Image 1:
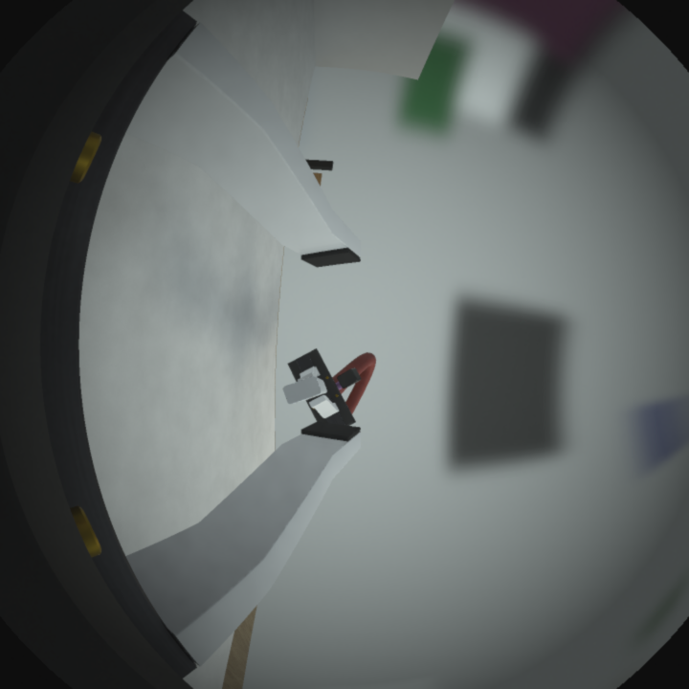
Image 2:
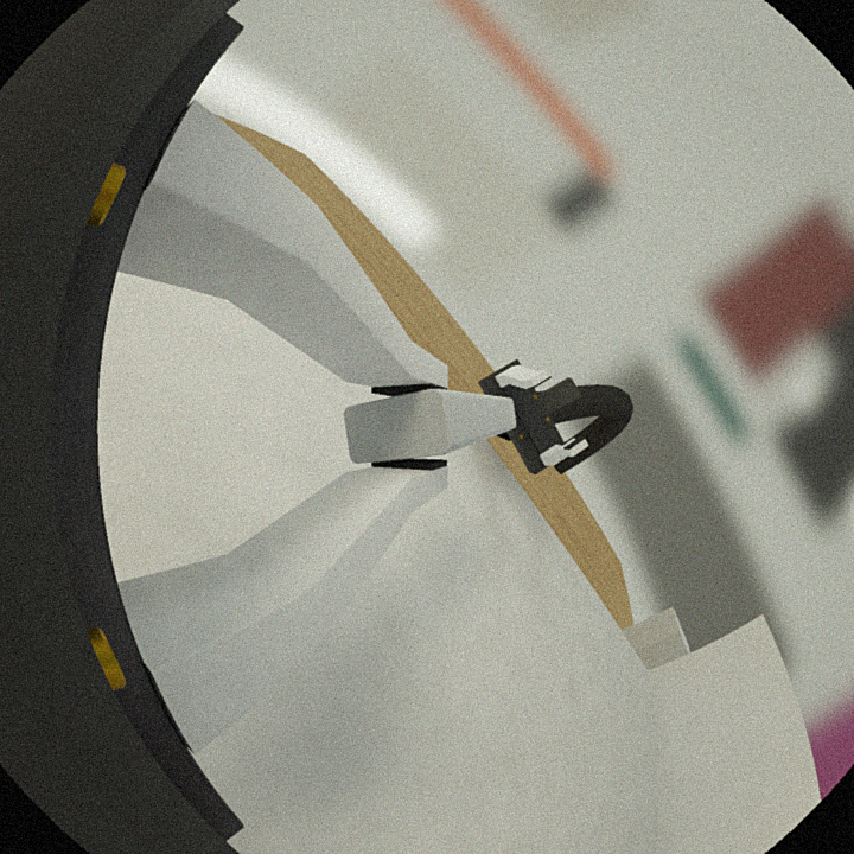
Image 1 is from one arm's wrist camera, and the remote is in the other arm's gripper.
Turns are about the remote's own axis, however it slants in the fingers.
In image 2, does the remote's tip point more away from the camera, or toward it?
Away
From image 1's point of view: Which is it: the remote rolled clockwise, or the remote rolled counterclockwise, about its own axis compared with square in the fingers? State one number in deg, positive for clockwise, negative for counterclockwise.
+7.7
